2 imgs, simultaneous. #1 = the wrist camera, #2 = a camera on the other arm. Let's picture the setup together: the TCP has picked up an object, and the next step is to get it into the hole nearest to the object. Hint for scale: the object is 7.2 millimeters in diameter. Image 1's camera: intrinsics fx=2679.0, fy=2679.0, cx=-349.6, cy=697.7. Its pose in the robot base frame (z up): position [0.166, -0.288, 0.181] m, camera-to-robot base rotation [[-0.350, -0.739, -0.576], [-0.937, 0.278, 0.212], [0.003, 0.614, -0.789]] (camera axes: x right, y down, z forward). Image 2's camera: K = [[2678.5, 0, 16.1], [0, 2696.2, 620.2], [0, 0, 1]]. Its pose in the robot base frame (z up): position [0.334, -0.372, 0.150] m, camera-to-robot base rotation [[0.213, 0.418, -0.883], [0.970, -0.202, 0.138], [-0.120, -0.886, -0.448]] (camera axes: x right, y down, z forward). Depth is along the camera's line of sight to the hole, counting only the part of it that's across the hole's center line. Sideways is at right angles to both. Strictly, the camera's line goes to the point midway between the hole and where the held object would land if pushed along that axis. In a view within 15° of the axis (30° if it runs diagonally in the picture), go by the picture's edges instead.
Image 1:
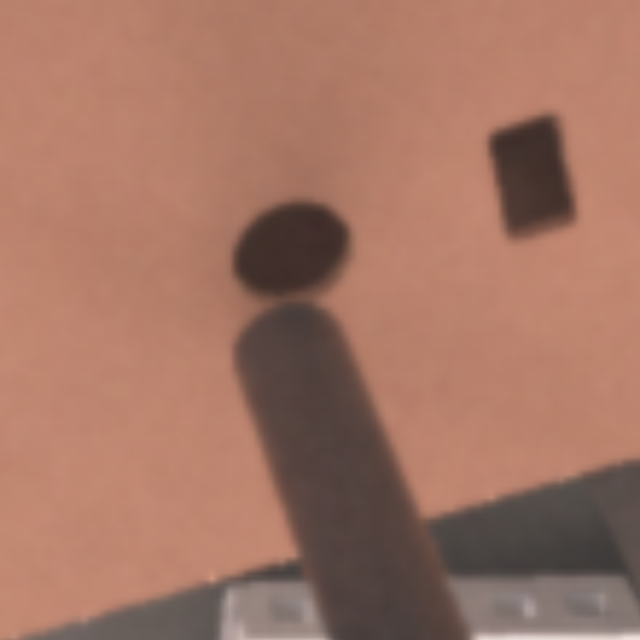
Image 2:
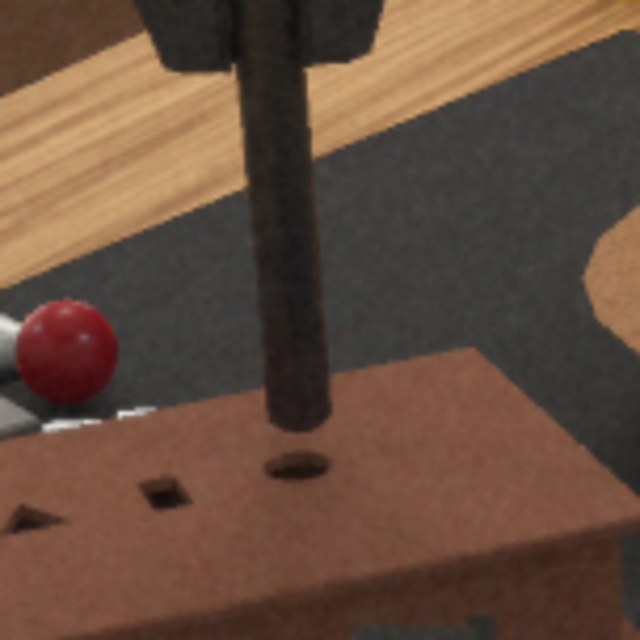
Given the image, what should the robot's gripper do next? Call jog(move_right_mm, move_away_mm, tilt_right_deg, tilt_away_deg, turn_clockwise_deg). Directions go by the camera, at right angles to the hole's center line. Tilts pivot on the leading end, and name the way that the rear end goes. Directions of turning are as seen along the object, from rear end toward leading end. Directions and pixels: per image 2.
jog(-0.7, -4.7, 0, 0, 0)
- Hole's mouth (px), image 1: [292, 254]
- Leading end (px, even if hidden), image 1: [285, 342]
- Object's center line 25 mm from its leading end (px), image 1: [372, 570]
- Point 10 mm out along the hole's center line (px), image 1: [324, 335]
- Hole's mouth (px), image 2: [297, 466]
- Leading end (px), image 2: [300, 424]
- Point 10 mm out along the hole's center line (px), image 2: [290, 380]
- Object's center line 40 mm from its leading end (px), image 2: [270, 67]
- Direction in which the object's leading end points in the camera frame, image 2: [0.12, 0.89, 0.45]
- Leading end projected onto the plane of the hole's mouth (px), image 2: [302, 448]
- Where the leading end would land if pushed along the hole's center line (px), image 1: [277, 319]
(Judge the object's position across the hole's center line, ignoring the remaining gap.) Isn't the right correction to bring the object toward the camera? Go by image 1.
Yes
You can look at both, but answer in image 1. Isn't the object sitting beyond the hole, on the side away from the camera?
Yes
